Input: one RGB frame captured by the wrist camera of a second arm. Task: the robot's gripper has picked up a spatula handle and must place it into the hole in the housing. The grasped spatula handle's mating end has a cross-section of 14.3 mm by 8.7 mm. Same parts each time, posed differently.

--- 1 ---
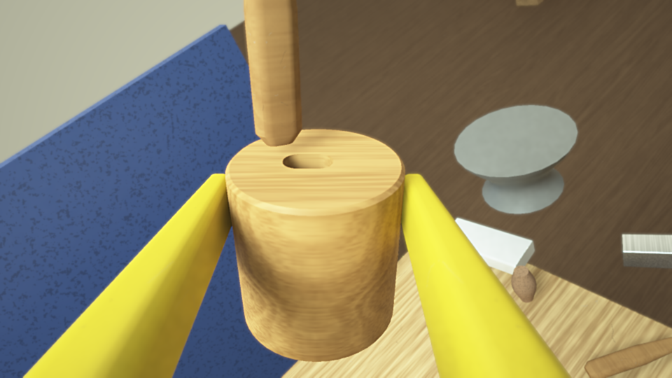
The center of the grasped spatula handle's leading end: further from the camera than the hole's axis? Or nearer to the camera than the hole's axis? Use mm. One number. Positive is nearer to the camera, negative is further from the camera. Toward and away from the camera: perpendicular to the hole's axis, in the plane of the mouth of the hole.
-5.5
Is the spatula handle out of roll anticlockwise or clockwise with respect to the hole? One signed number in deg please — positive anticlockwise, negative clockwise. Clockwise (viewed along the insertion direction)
24
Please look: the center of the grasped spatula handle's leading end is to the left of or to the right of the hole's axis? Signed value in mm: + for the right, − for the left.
-8.2
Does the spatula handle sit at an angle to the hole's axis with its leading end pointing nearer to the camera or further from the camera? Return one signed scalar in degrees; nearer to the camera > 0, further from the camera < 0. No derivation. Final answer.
0
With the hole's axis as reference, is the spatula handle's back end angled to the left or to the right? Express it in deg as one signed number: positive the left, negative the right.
0
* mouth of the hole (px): [307, 161]

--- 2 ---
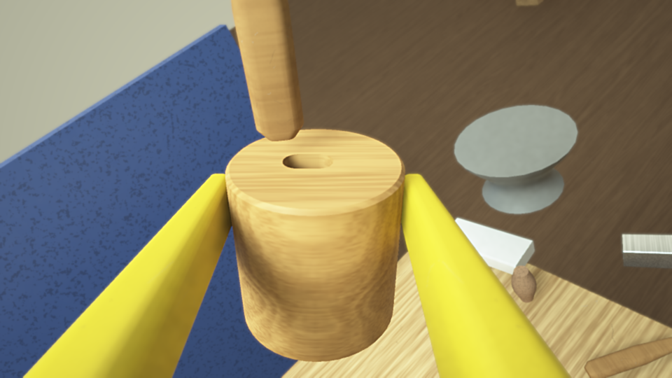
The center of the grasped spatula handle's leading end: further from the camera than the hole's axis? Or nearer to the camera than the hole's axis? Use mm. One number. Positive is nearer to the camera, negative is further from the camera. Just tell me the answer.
-5.0
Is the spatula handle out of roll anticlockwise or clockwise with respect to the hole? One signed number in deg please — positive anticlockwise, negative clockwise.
6
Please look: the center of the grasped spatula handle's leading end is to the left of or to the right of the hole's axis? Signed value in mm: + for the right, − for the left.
-7.4
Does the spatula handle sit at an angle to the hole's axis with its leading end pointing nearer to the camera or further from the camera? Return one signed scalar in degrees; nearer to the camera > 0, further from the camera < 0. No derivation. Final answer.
-8
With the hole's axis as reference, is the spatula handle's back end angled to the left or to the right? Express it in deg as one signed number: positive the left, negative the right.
5
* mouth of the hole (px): [307, 161]

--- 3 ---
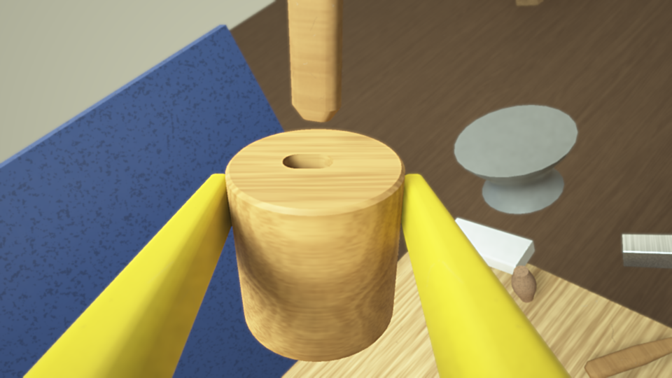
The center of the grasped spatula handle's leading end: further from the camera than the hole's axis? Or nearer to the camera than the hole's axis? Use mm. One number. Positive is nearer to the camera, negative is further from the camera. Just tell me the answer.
0.2
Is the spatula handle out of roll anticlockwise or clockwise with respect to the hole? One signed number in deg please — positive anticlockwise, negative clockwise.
-20
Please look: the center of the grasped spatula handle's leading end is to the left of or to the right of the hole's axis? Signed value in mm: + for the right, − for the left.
2.9
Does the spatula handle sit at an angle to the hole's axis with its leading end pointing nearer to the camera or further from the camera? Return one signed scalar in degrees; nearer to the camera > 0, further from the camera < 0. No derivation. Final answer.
0
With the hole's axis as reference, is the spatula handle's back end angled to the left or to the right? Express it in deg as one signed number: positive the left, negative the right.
-1
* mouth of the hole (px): [307, 161]

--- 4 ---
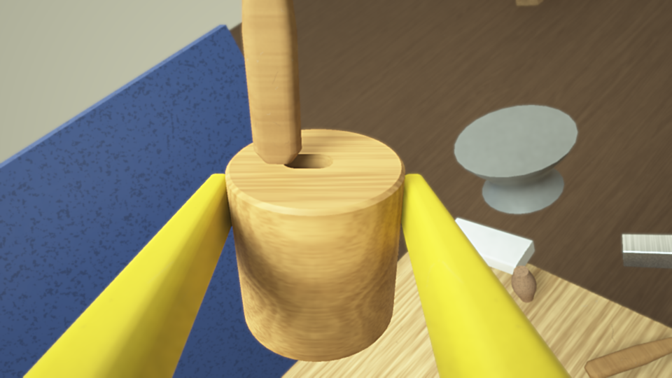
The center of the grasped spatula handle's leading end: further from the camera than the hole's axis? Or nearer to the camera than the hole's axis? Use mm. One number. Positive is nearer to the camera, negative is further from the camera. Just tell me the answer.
-1.2
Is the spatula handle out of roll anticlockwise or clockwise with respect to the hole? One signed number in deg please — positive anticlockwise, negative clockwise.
-1
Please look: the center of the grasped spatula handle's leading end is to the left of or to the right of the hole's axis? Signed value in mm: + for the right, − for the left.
-8.8
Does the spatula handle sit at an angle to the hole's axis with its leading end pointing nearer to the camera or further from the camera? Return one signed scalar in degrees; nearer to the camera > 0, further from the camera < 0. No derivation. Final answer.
0
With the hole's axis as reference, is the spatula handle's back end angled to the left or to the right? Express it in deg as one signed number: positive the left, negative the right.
0
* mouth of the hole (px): [307, 161]

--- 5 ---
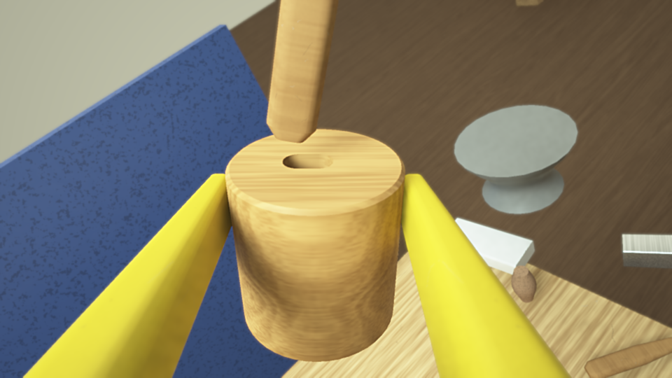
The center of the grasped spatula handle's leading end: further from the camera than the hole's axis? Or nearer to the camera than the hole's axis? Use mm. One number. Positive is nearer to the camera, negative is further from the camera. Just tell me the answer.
1.4
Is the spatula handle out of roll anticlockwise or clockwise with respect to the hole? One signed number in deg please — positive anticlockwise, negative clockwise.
1
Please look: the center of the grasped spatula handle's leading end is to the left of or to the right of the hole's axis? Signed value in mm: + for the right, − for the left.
-5.1
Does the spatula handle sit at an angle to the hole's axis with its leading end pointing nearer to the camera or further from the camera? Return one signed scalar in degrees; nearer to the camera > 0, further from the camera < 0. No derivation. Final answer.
2
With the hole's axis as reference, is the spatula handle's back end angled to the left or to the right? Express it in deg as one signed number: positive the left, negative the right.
-11
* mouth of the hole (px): [307, 161]

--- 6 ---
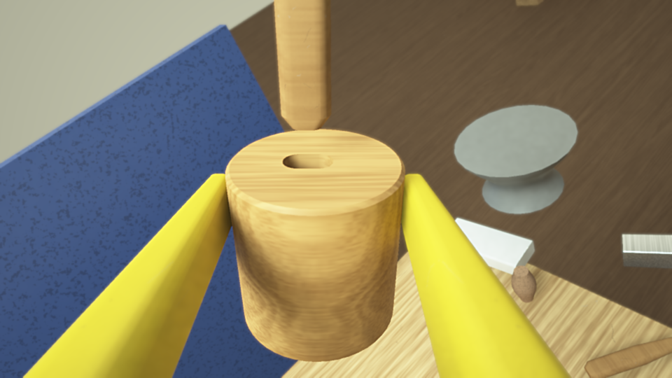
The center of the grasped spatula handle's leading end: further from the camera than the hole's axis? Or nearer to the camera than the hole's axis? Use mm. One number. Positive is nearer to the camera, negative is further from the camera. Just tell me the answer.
0.0
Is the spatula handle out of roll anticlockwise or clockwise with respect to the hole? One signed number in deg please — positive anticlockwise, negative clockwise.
0
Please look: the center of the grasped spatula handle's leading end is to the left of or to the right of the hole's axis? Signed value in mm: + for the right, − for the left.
0.0
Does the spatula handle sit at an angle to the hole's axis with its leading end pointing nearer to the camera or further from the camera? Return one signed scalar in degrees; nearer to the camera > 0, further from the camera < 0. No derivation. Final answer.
0
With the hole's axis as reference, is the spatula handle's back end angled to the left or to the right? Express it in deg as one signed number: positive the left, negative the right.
0
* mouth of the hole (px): [307, 161]

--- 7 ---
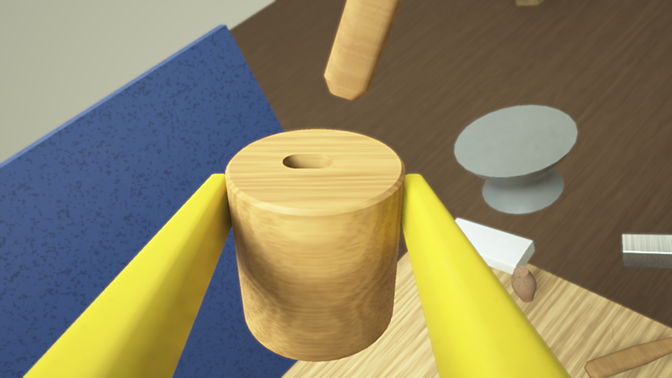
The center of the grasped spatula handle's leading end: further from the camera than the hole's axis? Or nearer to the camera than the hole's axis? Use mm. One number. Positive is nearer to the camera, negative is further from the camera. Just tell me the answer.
-10.0
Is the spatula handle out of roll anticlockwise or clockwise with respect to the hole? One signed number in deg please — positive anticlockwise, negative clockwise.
0
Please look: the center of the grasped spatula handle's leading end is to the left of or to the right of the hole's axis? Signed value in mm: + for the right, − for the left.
10.8
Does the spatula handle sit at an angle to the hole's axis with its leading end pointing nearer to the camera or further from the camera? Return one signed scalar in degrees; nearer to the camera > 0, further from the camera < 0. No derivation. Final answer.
-1
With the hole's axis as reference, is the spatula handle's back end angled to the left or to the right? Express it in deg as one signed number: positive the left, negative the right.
-17
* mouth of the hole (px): [307, 161]

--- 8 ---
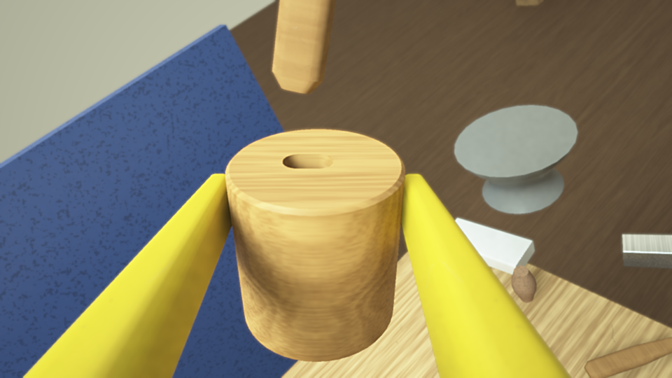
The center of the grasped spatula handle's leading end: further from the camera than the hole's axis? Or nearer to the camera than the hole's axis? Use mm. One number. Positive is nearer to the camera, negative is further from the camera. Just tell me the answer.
0.7
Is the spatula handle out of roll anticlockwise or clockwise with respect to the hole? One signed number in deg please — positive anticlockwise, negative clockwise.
-12
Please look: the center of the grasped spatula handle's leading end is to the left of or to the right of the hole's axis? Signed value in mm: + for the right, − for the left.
-2.6
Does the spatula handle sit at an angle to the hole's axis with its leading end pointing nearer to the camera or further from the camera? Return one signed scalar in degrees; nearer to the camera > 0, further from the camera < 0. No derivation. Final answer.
5
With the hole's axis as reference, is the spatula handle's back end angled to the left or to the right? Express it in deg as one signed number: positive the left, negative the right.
-10
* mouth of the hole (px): [307, 161]
